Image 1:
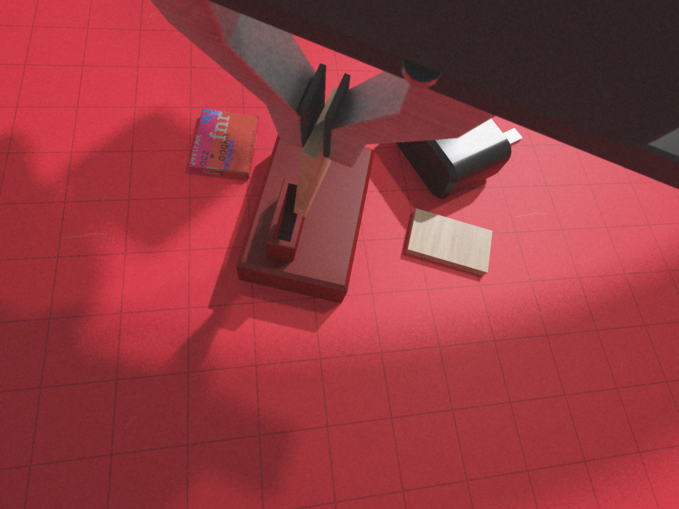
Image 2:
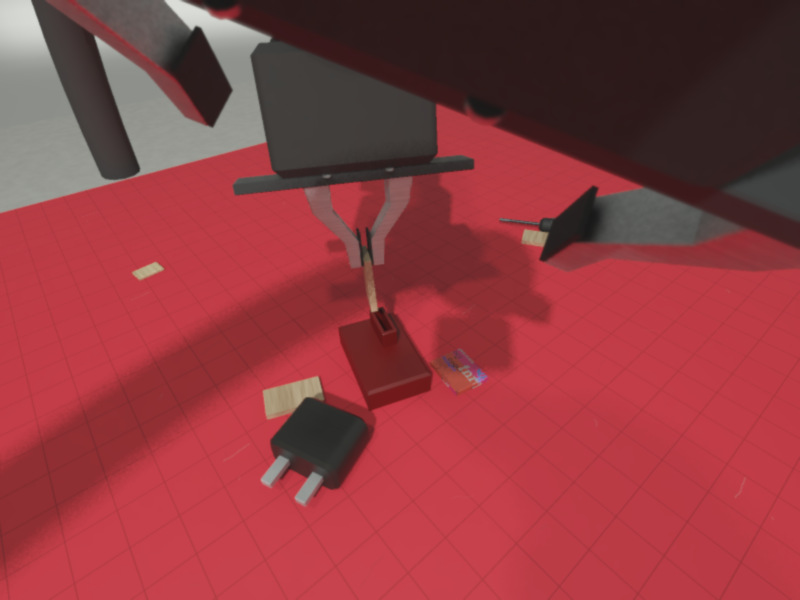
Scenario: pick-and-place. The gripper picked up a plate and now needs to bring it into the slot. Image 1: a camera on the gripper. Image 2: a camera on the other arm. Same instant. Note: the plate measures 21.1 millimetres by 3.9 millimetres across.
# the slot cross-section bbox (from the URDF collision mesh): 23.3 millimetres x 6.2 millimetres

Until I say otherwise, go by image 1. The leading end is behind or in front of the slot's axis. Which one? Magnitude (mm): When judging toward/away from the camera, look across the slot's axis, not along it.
0.0 mm
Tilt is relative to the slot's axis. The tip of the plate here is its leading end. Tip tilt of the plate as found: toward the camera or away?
As found, the tip is tilted 5° away from the camera.
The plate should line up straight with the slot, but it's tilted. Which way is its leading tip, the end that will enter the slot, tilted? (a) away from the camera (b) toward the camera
a
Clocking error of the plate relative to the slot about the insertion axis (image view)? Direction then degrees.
CW 10 deg
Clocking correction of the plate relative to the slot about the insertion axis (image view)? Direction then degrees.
CCW 10 deg
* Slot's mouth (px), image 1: (289, 211)
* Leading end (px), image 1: (312, 187)
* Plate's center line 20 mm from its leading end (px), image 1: (318, 156)
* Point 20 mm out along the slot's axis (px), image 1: (291, 182)
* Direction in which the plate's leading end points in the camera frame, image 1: [-0.15, 0.29, 0.94]
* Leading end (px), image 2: (372, 302)
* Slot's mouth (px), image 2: (382, 319)
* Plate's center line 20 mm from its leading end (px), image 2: (368, 276)
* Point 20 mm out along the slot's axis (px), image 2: (381, 296)
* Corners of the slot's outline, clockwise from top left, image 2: (372, 310), (381, 308), (393, 329), (384, 331)
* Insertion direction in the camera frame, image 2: [0.02, 0.78, 0.63]
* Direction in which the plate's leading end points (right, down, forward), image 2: [0.08, 0.82, 0.57]
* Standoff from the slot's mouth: 18.2 mm
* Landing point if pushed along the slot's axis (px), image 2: (373, 323)
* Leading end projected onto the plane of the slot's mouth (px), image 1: (308, 214)
